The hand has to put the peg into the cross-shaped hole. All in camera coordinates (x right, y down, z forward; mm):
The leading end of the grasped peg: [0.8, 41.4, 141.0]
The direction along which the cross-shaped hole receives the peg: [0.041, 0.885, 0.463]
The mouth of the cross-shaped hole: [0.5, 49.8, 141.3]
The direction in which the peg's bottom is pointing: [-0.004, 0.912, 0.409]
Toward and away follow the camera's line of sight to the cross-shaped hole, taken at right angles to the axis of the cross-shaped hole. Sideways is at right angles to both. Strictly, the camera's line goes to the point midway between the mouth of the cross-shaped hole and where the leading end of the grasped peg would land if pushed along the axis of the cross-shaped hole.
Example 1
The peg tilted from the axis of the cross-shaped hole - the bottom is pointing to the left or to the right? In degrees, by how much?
2.7° left

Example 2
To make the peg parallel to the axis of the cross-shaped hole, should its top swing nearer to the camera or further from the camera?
nearer

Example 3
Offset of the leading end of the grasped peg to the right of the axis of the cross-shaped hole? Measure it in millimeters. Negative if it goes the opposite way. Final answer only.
+0.8

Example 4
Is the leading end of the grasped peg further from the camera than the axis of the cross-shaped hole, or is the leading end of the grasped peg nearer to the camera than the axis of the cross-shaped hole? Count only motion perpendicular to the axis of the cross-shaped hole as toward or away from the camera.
further
